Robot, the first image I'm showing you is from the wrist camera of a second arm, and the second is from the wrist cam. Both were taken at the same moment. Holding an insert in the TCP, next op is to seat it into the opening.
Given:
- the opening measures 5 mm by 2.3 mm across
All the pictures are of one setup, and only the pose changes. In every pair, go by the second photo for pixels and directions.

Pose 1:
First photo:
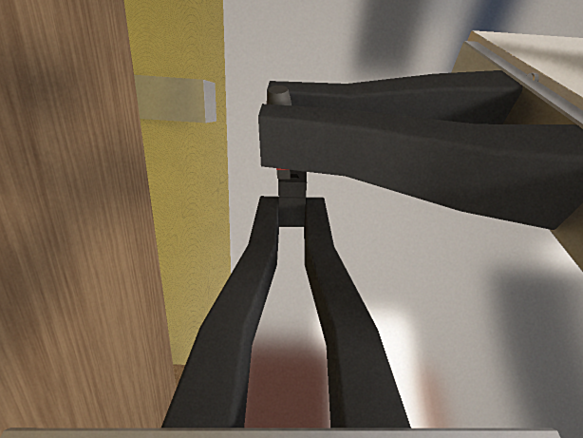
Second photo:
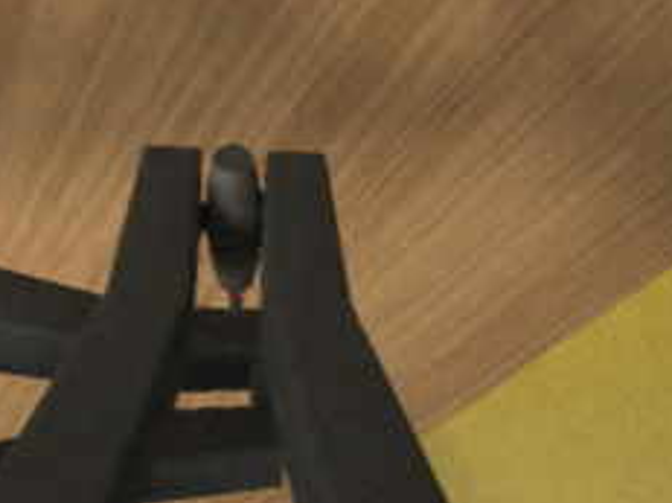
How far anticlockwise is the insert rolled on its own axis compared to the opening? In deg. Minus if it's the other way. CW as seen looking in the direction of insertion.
-2.8
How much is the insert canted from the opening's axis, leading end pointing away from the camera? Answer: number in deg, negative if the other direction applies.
-2.5
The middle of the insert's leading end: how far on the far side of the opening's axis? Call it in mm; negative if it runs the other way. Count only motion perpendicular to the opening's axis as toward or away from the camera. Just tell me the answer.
2
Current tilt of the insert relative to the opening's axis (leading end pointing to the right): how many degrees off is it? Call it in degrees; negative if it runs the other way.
2.3
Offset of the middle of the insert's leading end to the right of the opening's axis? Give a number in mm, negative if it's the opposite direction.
-7
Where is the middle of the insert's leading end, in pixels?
(236, 304)
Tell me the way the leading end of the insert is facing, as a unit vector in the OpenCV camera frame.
[0.01, 0.70, 0.72]

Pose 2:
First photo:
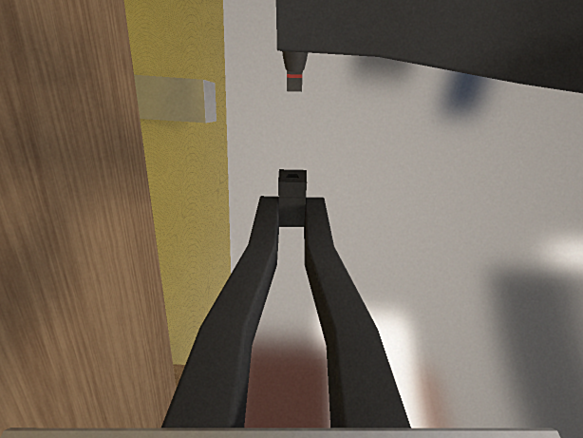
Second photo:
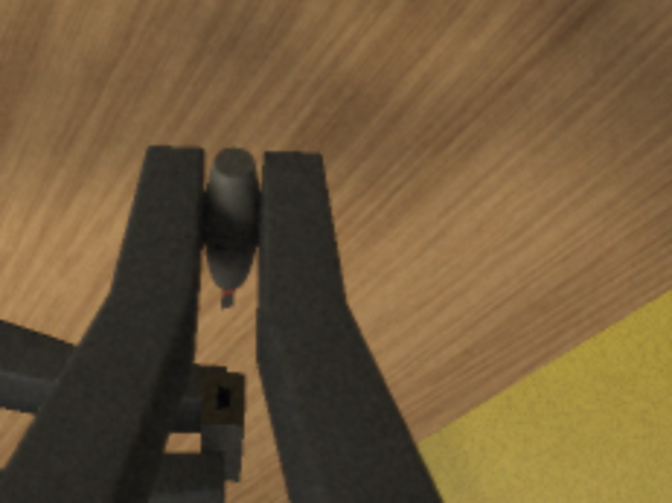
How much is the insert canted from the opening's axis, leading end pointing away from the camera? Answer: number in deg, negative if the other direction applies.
0.0
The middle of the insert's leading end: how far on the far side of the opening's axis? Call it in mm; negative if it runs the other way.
0
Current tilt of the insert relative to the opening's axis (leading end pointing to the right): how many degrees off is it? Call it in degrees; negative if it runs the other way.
0.0
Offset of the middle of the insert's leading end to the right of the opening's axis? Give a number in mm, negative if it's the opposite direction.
0
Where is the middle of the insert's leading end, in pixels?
(228, 298)
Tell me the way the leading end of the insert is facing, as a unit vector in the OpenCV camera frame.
[-0.04, 0.65, 0.76]

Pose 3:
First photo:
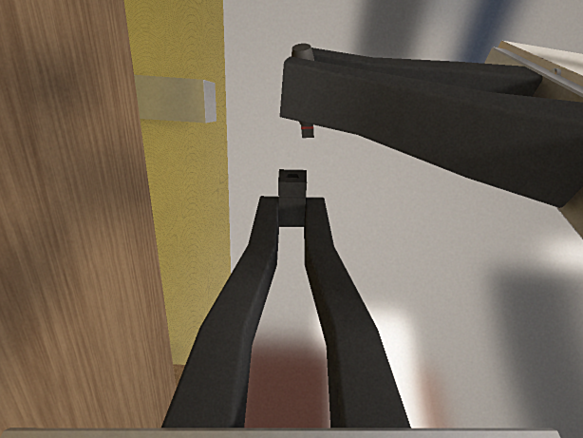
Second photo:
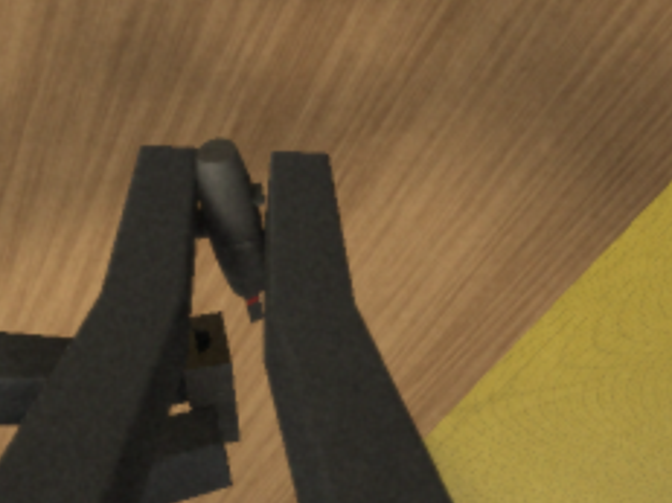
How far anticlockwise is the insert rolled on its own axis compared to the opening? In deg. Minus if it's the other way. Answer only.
-5.4
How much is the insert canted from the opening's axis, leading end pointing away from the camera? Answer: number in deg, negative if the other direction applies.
-6.6
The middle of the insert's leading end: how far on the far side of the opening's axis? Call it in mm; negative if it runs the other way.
-5
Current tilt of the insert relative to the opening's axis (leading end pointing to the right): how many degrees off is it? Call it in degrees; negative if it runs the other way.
6.7
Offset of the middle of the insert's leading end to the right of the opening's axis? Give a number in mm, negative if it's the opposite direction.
8
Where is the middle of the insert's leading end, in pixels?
(256, 312)
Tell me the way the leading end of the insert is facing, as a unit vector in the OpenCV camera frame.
[0.18, 0.76, 0.62]
